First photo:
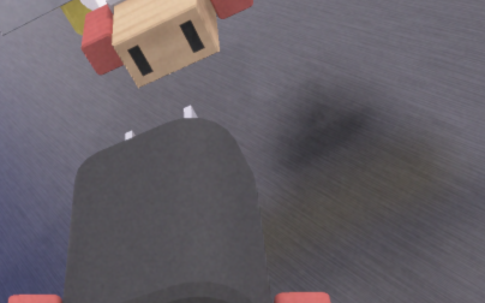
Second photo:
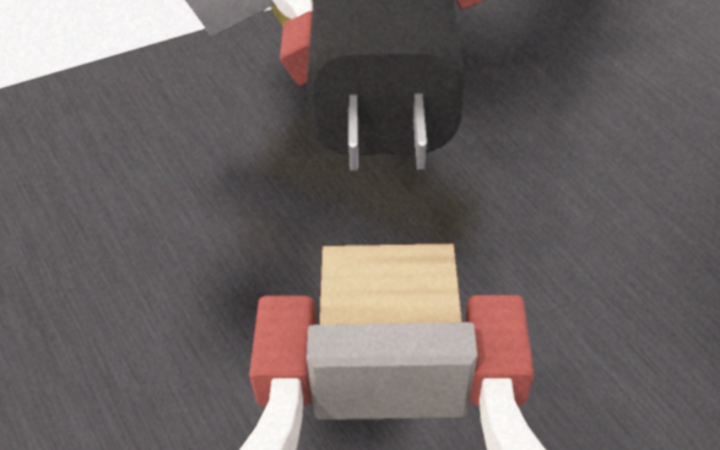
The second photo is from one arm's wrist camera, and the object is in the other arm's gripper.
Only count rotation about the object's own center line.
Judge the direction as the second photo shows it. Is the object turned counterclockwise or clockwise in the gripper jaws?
clockwise
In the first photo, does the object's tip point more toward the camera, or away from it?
away
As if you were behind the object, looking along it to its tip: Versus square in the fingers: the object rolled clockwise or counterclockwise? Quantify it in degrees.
counterclockwise, 26.2 degrees
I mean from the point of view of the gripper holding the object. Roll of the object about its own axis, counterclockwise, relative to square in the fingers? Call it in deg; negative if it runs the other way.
26.2
